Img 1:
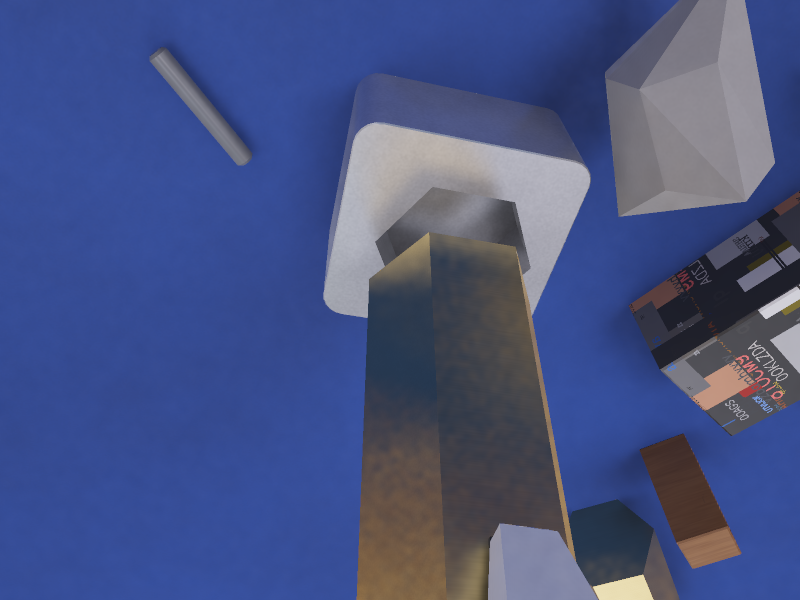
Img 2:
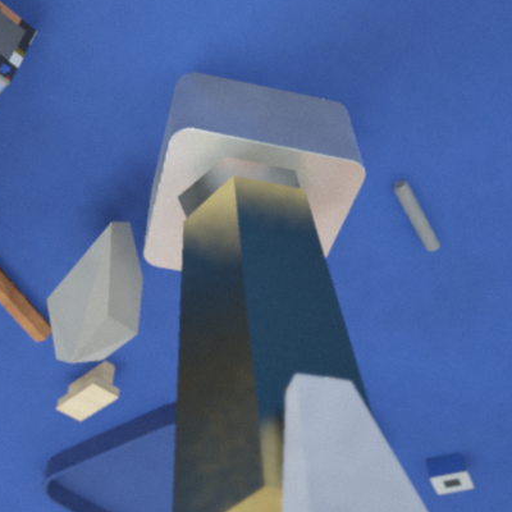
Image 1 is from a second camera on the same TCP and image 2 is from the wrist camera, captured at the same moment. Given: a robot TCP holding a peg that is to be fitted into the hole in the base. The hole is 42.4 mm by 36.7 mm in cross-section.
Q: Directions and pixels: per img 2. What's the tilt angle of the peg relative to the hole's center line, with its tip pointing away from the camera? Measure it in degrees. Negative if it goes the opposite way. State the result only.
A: +10
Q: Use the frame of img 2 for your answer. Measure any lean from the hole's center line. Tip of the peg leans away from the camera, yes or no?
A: Yes
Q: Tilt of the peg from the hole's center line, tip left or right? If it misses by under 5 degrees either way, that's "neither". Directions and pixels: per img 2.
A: neither
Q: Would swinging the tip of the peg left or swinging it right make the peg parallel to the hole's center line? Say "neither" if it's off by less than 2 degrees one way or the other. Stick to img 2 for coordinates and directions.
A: Right
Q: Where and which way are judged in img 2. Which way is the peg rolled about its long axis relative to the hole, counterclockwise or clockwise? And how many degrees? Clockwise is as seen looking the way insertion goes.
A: 0 degrees
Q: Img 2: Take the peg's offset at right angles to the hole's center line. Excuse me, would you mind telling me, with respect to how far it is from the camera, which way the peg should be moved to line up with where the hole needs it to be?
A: Farther from the camera
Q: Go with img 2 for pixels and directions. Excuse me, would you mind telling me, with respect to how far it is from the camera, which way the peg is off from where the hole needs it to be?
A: Too near the camera
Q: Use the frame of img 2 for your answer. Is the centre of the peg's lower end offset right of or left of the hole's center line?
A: Right
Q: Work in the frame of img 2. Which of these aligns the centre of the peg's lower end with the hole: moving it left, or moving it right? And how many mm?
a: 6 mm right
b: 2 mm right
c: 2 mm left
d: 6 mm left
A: c
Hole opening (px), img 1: x=454, y=255
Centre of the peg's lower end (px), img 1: x=451, y=291
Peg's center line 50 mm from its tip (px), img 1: x=464, y=476
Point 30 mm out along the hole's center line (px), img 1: x=467, y=329
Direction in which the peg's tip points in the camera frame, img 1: [0.00, -0.74, 0.67]
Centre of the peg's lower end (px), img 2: x=252, y=234
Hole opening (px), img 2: x=244, y=209
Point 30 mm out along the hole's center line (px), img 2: x=247, y=282
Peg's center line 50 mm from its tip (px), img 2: x=270, y=362
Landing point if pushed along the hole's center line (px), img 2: x=250, y=205
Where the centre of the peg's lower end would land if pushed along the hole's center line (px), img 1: x=446, y=261
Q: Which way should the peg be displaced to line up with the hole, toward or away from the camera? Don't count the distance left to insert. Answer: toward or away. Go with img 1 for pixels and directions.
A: toward
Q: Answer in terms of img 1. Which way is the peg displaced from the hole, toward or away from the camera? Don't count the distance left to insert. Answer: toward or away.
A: away
